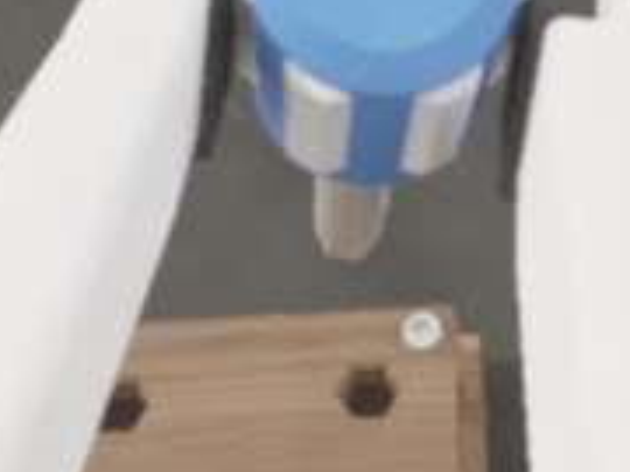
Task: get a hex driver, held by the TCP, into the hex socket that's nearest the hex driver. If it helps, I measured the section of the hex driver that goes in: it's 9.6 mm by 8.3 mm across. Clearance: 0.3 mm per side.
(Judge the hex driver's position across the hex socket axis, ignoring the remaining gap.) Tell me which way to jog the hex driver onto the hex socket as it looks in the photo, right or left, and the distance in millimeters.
Left, 1 millimeter

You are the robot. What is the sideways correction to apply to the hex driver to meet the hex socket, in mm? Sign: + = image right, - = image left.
-1 mm

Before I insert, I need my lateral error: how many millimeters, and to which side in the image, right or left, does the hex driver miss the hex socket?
1 mm, right

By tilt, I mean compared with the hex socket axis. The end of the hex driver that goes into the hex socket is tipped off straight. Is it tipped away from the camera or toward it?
away

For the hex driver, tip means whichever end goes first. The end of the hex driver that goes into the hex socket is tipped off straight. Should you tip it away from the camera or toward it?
toward

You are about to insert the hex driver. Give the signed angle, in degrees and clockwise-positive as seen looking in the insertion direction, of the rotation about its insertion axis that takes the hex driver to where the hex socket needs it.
-9°

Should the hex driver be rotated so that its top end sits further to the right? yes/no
no

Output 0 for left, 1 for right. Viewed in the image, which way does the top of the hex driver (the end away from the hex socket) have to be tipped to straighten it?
0
